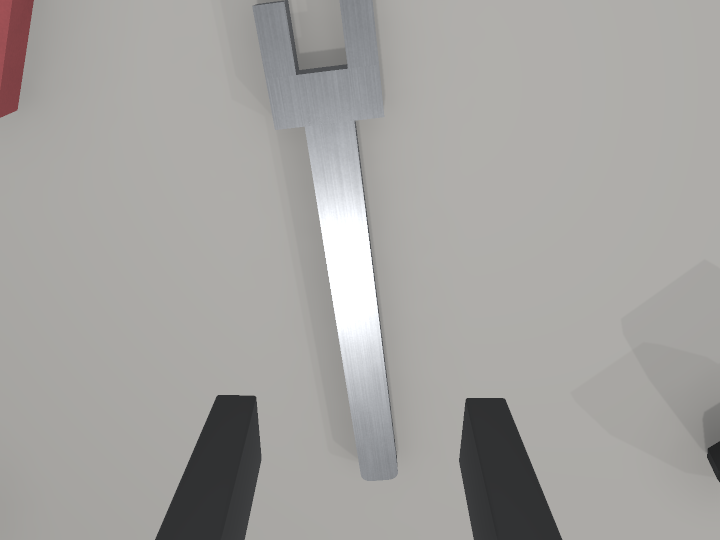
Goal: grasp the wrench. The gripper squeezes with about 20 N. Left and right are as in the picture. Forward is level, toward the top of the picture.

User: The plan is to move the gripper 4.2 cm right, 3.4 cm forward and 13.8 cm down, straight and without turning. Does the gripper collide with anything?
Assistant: No.
